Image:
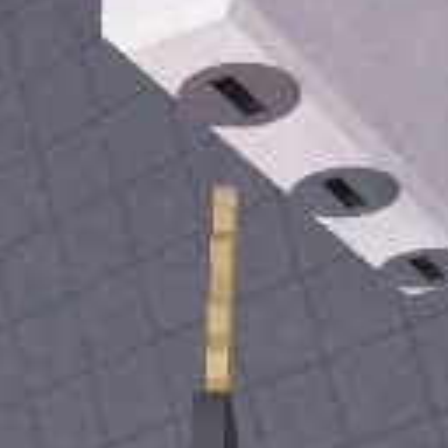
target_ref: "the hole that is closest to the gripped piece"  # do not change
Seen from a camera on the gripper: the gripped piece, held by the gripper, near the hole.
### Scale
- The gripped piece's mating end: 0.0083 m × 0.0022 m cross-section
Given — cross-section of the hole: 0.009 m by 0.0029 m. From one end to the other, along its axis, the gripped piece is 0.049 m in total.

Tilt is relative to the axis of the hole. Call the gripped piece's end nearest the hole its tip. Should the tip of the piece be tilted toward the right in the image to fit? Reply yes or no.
no
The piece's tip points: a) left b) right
b
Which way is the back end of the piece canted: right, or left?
It's canted left.
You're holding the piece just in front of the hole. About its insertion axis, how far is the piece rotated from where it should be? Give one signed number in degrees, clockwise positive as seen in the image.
+26°
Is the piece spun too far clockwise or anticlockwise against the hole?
clockwise
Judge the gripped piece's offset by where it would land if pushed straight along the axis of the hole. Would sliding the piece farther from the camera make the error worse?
No
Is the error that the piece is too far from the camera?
No
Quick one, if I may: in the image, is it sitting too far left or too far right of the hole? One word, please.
left
